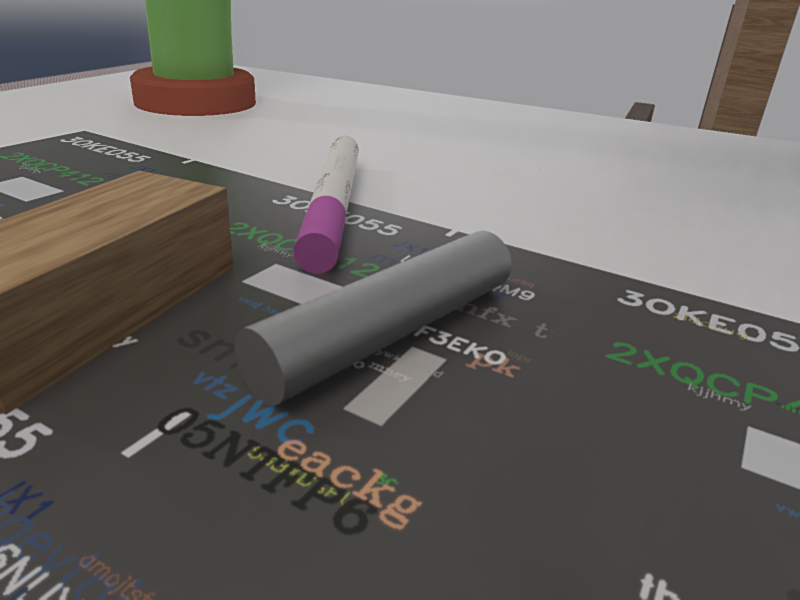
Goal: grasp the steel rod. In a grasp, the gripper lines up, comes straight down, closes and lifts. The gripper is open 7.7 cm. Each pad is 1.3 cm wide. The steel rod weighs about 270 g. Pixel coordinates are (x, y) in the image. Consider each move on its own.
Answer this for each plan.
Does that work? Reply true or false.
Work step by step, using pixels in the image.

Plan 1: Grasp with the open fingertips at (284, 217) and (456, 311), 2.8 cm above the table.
Way in: clear.
Between the pads: nothing. They close 0.7 cm short of it.
Answer: false

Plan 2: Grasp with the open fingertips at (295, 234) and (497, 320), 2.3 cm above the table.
Way in: clear.
Between the pads: nothing. They close 0.2 cm short of it.
Answer: false
